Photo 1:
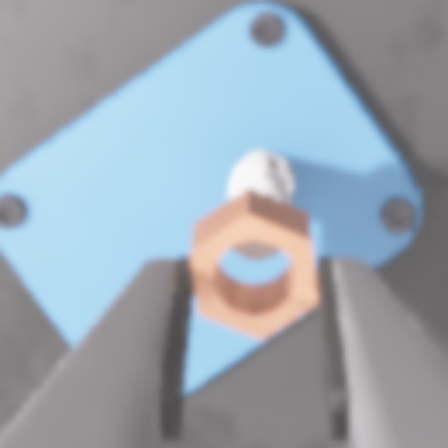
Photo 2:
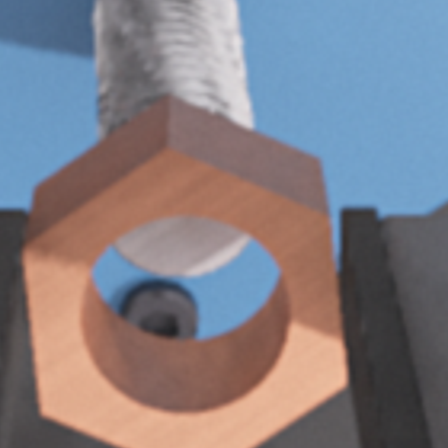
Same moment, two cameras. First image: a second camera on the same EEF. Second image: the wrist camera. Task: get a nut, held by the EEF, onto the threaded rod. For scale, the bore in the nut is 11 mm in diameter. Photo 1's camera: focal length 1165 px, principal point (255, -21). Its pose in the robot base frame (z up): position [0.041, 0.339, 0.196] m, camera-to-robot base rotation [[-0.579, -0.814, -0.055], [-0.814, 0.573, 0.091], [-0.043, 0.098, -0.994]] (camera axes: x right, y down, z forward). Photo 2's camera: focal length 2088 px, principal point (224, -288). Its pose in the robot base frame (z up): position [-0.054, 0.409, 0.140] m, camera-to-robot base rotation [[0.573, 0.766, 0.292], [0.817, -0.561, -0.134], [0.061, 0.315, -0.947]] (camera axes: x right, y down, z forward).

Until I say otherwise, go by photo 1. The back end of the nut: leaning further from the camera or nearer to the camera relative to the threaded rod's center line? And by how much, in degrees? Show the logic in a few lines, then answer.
Leading end at (254, 247)
10 mm back along its center line: (254, 283)
If it were straight, that would be at (250, 272)
The difference has a component of 11.2 px further from the camera
At about 7.44 px/mm, that's 11.2 / 7.44 = 1.5 mm
Its back end leans asin(1.5 / 10) = 9° that way, so its leading end points nearer to the camera
So: 9° further
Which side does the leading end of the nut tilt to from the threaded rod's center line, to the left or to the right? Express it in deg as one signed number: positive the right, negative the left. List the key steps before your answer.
Leading end at (254, 247)
10 mm back along its center line: (254, 283)
If it were straight, that would be at (250, 272)
The difference has a component of 4.8 px to the right
At about 7.63 px/mm, that's 4.8 / 7.63 = 0.6 mm
Its back end leans asin(0.6 / 10) = 3° that way, so its leading end points to the left
So: -3
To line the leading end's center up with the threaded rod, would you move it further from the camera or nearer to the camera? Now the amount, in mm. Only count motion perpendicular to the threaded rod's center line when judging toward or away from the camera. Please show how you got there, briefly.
Photo 1: leading end at (254, 247), threaded rod at (256, 228)
Photo 2: leading end at (185, 248), threaded rod at (180, 209)
Let g be the gap along the axis, d the offset away from photo 1's camera, and s the offset to the right in photo 1
s ≈ 0.1 mm
In photo 1 it looks 2.6 mm out along the axis: 0.3 g + 0.95 d = 2.6
In photo 2 it looks 2.1 mm out along the axis: 0.53 g - 0.83 d - 0.17 s = 2.1
Solving: g = 5.5 mm, d = 1.0 mm
So: 1.0 mm nearer
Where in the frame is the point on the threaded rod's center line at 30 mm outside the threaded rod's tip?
(245, 307)
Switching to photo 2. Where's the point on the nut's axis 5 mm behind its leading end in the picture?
(185, 287)
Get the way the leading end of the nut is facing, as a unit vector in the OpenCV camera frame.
[-0.02, -0.16, 0.99]
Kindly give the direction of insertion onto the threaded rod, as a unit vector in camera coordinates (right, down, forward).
[-0.06, -0.31, 0.95]
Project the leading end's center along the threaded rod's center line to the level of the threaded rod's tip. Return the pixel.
(181, 195)
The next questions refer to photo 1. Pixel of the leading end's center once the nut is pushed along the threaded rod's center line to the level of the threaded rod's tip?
(255, 234)
